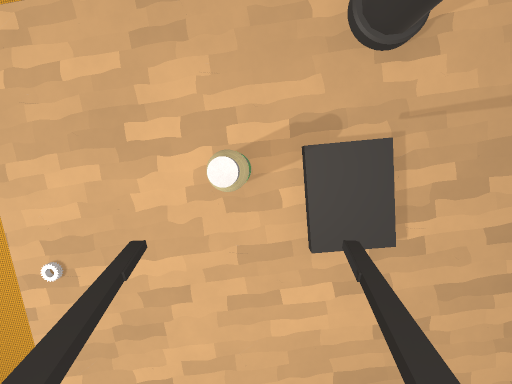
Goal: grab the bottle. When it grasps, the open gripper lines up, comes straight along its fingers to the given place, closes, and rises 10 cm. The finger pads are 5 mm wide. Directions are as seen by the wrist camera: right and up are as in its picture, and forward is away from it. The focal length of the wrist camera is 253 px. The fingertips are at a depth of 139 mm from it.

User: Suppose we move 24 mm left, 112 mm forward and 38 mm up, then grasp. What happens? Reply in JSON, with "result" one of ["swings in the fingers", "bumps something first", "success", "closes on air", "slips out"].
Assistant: {"result": "slips out"}

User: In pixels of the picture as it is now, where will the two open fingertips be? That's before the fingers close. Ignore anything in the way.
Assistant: (171, 182) and (279, 182)
